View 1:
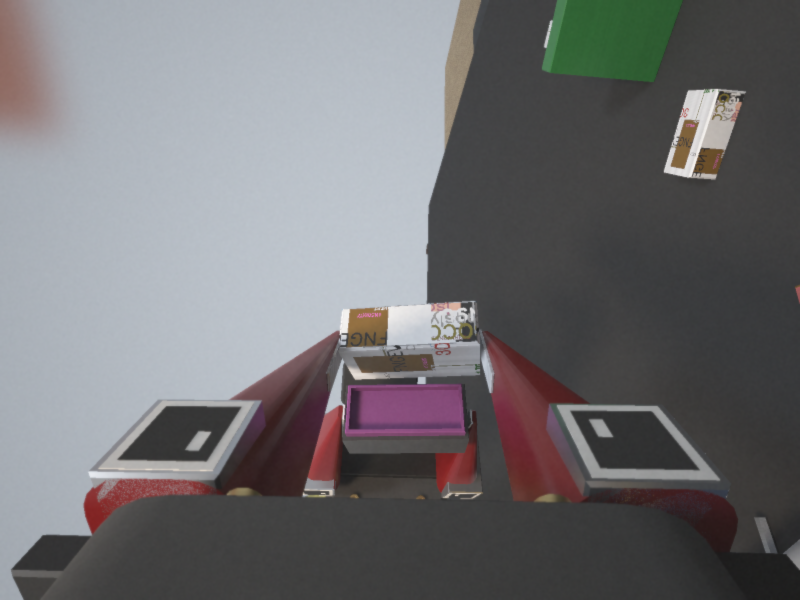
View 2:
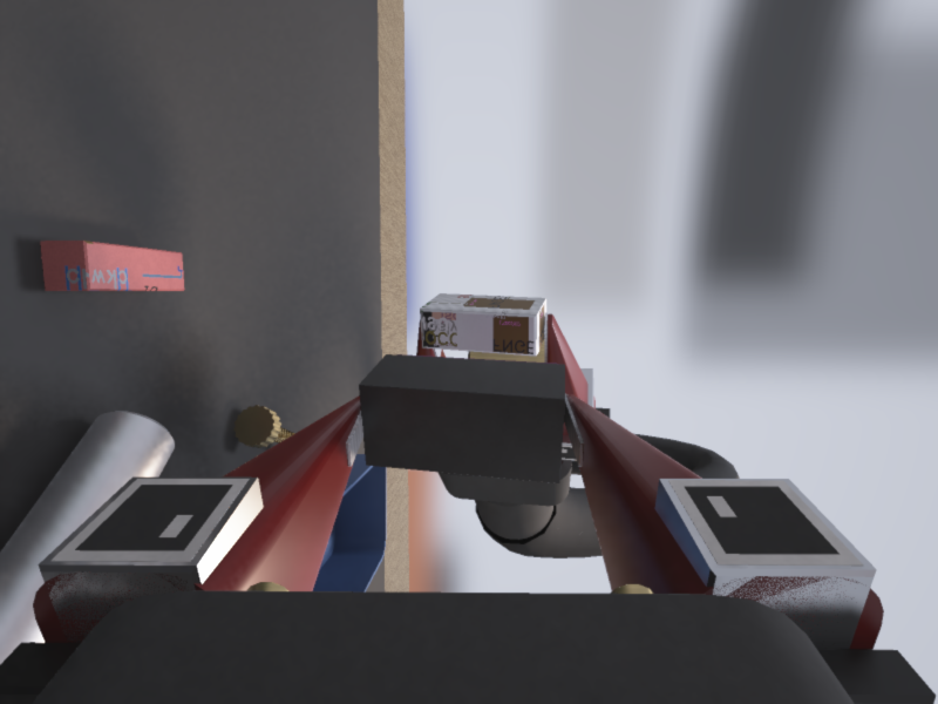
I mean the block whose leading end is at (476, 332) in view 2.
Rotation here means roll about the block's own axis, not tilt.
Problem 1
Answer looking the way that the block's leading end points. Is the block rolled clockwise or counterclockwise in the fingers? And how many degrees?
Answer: 0.0 degrees
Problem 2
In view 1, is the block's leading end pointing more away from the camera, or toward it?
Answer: away
